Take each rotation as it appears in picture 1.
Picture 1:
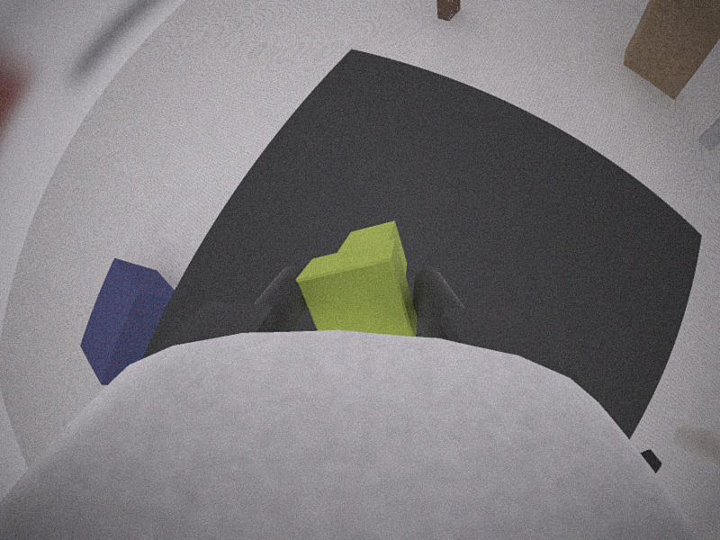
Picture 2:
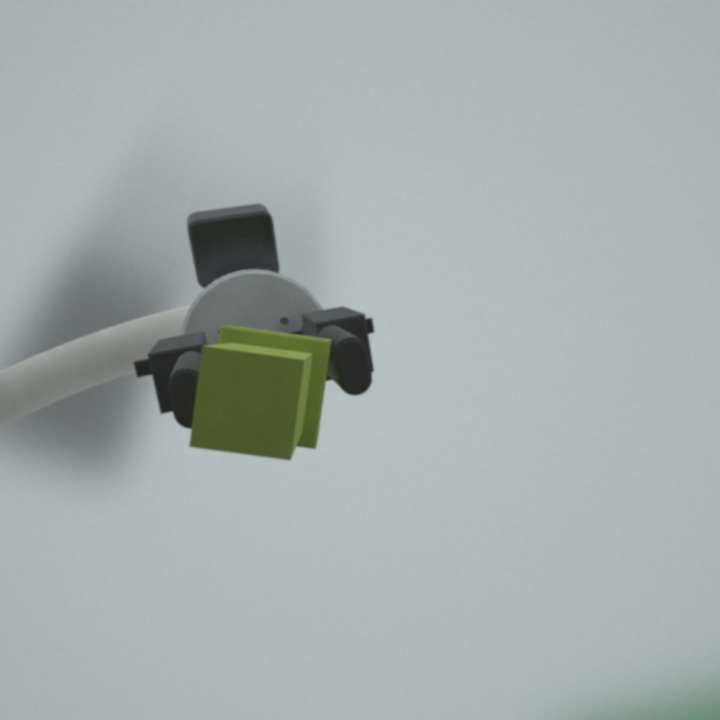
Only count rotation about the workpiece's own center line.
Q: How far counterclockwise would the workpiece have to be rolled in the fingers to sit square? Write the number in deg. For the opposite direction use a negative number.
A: -18.5
